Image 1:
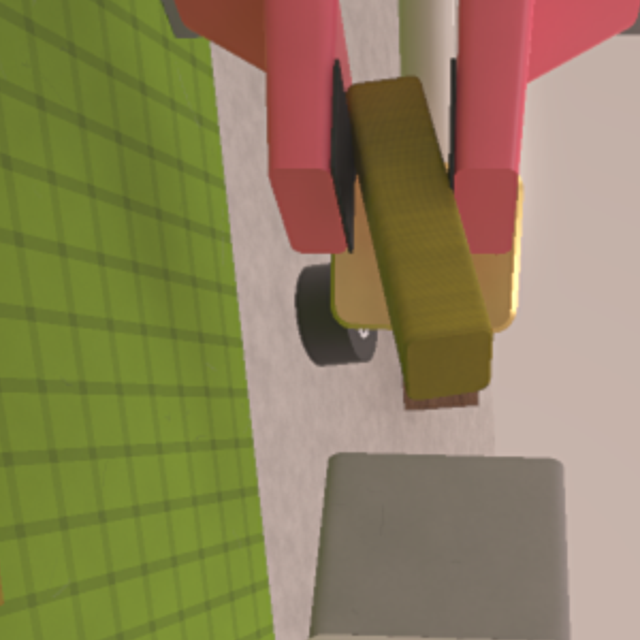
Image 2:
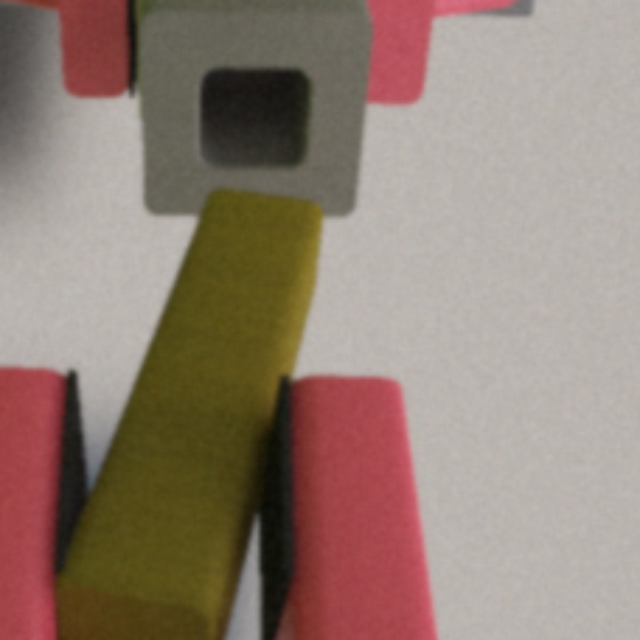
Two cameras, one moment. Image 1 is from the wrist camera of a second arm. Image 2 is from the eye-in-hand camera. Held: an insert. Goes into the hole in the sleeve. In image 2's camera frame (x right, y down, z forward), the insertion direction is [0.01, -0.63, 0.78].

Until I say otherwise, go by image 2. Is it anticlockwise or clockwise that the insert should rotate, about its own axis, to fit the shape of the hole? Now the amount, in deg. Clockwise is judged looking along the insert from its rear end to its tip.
anticlockwise, 1°
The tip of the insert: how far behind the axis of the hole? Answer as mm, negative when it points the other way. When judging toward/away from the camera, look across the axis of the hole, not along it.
0.0
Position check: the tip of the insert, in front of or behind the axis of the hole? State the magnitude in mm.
0.0 mm
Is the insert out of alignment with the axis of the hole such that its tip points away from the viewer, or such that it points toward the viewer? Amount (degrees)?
toward, 1°
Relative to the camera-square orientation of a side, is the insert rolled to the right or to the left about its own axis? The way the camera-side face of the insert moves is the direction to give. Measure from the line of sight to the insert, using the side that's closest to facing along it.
left
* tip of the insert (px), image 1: (449, 367)
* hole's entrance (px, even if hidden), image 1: (443, 528)
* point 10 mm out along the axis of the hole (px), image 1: (446, 468)
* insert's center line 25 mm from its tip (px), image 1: (418, 244)
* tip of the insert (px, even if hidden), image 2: (262, 241)
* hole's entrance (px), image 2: (253, 120)
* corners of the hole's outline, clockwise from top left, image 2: (200, 69), (310, 70), (303, 168), (198, 168)
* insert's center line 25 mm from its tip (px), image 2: (215, 389)
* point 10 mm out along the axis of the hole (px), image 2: (256, 159)
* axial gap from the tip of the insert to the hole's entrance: 28.4 mm
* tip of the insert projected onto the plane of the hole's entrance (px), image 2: (253, 120)
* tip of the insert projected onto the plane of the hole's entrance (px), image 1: (443, 528)
